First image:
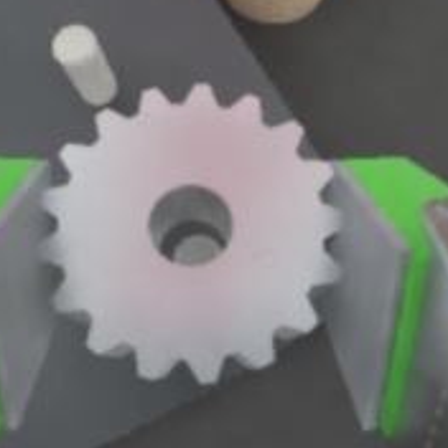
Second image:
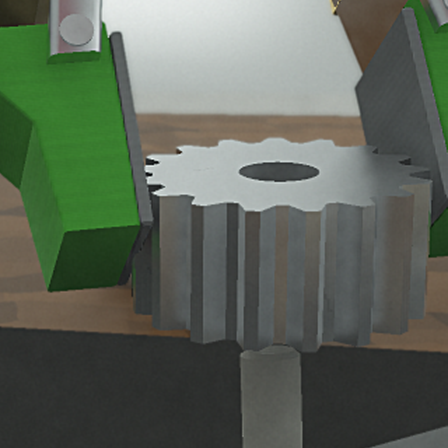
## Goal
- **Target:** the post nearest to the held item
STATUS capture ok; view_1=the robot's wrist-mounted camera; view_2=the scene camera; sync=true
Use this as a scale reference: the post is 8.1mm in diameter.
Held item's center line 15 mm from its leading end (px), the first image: [191, 230]
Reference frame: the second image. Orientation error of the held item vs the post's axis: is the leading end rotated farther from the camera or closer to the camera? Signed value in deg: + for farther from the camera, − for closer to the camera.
10
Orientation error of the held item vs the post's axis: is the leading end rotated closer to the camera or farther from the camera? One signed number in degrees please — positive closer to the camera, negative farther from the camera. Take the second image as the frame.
-10
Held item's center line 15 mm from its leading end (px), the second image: [278, 194]
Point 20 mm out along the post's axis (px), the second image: [265, 204]
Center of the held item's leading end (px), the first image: [193, 253]
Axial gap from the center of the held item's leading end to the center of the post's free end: 0.68 cm
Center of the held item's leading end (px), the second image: [276, 301]
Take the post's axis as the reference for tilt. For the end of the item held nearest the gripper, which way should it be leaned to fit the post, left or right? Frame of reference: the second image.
left
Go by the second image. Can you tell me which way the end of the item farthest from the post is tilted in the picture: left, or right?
Right
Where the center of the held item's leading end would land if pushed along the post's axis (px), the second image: [277, 350]
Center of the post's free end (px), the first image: [198, 259]
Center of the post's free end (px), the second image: [269, 349]
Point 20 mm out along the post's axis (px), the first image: [196, 257]
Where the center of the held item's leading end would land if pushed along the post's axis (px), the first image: [193, 253]
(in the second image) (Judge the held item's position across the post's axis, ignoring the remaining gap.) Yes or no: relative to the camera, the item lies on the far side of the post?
No
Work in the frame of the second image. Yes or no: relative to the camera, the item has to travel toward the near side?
No
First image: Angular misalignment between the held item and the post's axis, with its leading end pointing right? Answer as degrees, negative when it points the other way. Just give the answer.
0
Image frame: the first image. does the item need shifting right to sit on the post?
yes
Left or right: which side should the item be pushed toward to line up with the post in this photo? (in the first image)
right
